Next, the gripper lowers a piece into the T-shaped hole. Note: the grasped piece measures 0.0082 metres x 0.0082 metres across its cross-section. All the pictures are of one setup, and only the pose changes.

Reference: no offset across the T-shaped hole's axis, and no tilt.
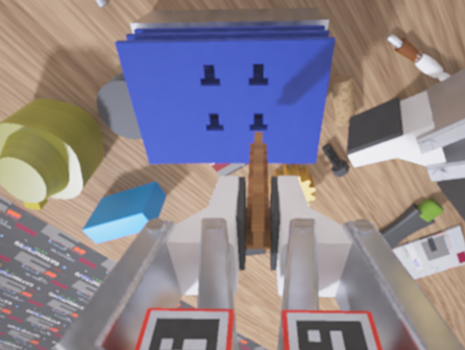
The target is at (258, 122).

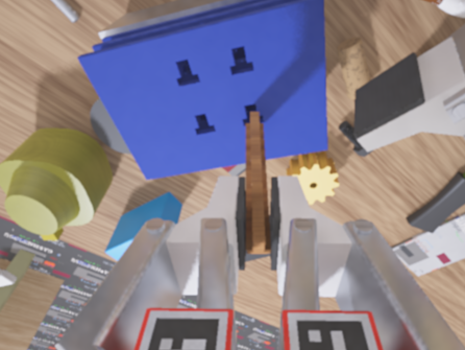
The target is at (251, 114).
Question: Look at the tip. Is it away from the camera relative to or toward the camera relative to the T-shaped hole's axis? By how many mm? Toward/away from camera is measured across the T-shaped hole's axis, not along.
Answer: 1.0 mm away
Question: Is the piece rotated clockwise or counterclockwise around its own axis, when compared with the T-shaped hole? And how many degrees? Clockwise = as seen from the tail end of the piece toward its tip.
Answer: 10.8° clockwise
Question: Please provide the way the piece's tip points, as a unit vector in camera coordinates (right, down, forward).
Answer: [-0.01, -0.82, 0.58]

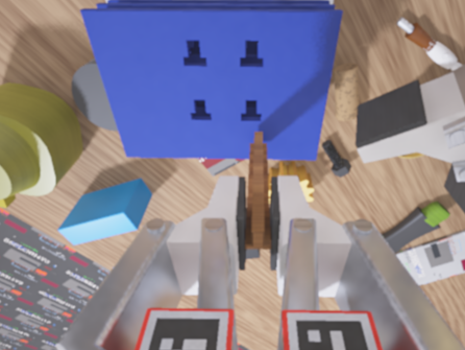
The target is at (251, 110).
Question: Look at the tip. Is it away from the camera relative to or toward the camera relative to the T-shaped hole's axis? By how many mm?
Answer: 12.7 mm away
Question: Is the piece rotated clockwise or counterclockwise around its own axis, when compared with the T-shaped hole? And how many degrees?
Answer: 1.2° counterclockwise
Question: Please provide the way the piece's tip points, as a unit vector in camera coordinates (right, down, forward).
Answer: [0.03, -0.68, 0.74]

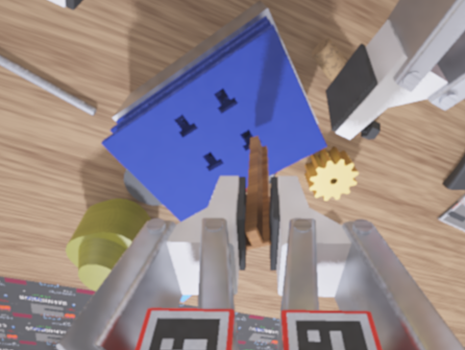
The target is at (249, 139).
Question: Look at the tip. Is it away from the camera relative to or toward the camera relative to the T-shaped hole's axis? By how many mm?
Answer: 1.7 mm toward
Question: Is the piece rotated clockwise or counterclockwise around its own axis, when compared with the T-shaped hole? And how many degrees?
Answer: 10.0° clockwise
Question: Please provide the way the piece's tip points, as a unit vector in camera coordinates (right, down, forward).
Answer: [0.03, -0.64, 0.77]

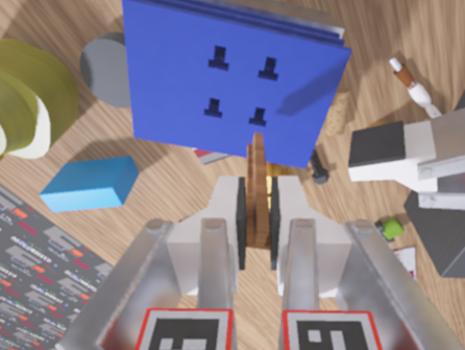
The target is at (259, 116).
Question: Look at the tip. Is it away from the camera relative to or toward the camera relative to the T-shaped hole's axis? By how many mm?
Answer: 4.1 mm away
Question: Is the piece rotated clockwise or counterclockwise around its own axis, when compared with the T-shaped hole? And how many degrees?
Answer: 0.5° counterclockwise
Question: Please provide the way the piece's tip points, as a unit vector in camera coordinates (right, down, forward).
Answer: [0.01, -0.67, 0.74]

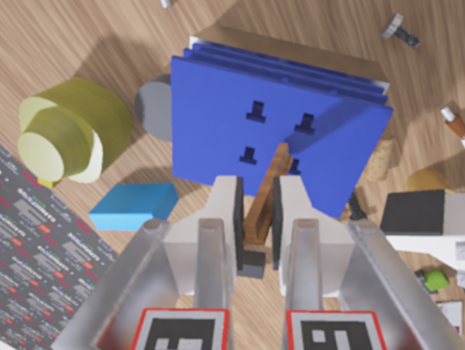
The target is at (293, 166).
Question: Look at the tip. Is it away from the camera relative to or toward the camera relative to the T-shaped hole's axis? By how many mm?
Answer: 8.9 mm toward
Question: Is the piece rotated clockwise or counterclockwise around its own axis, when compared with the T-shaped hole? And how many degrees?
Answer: 17.1° counterclockwise
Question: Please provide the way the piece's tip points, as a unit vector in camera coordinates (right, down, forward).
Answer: [0.25, -0.57, 0.78]

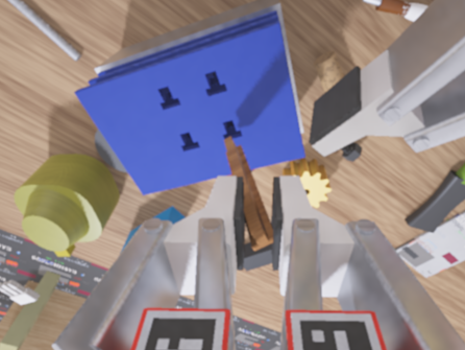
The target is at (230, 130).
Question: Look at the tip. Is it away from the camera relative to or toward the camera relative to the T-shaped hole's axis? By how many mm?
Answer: 2.6 mm away
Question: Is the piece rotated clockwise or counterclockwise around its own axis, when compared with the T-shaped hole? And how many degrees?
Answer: 8.1° counterclockwise
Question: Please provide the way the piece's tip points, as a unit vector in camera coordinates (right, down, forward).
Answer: [-0.19, -0.63, 0.76]
